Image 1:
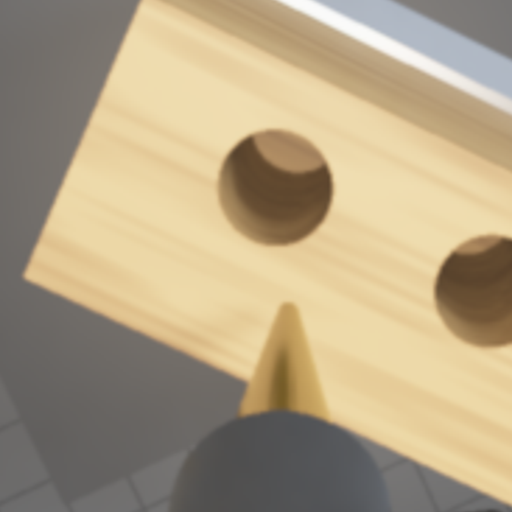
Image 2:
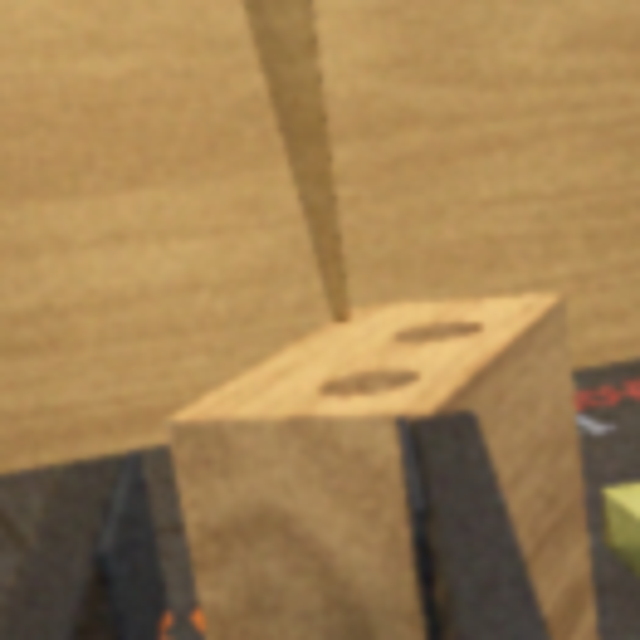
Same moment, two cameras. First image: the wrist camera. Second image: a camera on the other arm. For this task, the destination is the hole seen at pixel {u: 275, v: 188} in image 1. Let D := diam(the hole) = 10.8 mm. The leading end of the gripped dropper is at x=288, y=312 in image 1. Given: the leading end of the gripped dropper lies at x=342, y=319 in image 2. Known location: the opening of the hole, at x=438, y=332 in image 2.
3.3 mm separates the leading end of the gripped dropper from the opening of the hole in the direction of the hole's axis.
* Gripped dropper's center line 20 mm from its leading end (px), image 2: x=307, y=147

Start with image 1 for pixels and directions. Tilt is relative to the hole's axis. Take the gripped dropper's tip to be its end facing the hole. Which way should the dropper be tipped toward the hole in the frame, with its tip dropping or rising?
dropping

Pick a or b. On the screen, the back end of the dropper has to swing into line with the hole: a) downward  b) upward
b
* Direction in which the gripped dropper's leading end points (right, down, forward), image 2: [0.19, 0.93, 0.32]
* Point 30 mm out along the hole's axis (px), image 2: x=405, y=68
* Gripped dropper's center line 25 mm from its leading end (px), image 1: x=285, y=388
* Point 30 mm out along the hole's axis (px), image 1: x=257, y=239
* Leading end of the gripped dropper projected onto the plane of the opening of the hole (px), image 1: x=289, y=305

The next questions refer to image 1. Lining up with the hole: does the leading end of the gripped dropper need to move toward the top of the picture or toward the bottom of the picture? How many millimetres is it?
11.0 mm up

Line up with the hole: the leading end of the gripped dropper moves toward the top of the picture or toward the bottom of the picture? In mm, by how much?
11.0 mm up

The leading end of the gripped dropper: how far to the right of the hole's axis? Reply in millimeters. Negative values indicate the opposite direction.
1.2

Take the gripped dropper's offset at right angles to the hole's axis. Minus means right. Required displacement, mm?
1.2 mm
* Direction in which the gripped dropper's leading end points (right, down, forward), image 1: [-0.03, -0.37, 0.93]
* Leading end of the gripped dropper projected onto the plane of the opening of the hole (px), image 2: x=346, y=347

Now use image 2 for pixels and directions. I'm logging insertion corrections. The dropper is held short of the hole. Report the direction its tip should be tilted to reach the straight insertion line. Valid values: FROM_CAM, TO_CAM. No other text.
TO_CAM

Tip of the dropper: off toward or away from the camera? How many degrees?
Away, 2.0°
